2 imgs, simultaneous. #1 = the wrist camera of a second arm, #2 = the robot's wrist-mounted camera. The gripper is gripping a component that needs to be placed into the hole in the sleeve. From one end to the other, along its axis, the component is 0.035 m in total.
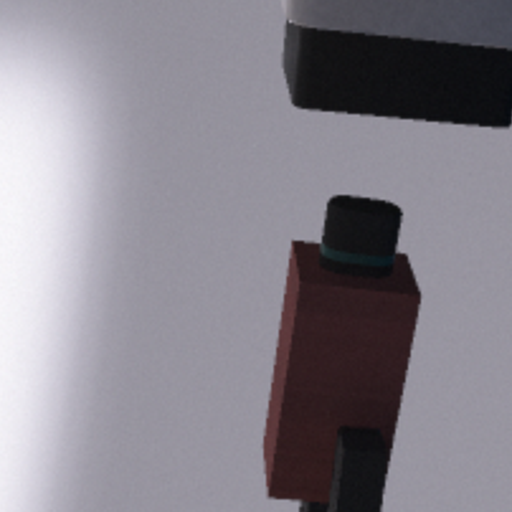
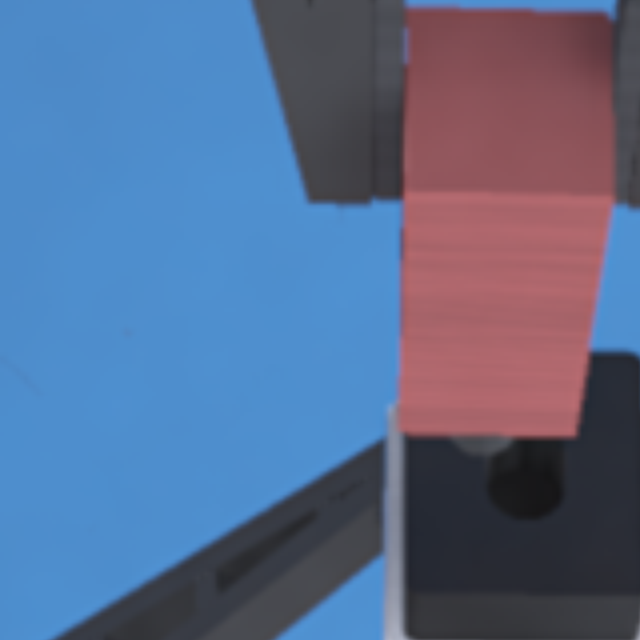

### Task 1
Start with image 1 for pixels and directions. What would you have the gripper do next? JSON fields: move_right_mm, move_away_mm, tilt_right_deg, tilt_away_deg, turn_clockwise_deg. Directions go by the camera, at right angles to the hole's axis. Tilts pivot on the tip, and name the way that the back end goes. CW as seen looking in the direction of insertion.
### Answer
{"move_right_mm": 1.4, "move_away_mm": 4.4, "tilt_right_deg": 2, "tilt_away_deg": 0, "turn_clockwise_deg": 0}
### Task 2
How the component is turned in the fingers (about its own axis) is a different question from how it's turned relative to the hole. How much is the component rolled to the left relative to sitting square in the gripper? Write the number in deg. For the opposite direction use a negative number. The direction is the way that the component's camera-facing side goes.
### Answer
0
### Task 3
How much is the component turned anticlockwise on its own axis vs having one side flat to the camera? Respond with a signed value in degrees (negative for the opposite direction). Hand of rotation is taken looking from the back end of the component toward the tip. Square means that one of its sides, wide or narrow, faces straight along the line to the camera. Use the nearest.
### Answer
-9
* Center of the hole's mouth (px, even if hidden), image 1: [392, 93]
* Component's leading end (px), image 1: [365, 205]
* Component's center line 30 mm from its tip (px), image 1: [326, 442]
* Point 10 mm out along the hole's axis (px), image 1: [381, 182]
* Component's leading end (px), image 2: [481, 408]
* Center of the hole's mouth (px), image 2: [526, 469]
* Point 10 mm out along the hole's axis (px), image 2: [533, 397]
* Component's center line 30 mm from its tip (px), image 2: [504, 150]
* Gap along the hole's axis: 11.5 mm
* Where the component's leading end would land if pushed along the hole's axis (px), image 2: [475, 490]
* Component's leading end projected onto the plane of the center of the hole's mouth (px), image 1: [378, 101]
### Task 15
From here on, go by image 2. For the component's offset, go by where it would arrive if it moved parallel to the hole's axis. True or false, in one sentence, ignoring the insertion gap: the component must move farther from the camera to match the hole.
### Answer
True, it must move farther from the camera.
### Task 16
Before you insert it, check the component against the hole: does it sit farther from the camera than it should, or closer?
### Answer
Closer
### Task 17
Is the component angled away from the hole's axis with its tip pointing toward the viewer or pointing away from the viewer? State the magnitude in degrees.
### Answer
Away, 2°
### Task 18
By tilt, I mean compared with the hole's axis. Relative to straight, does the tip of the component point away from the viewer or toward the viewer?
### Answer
away
